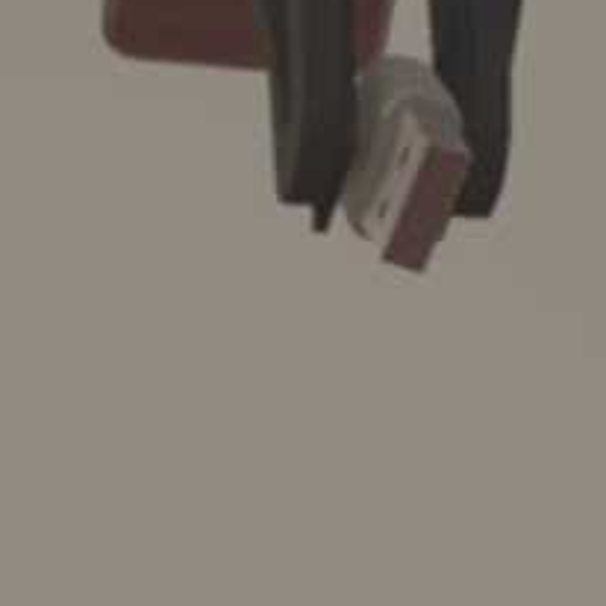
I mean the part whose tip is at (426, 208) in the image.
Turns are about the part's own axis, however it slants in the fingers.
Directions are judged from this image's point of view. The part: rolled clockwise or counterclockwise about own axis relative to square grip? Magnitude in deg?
Clockwise, 14 deg
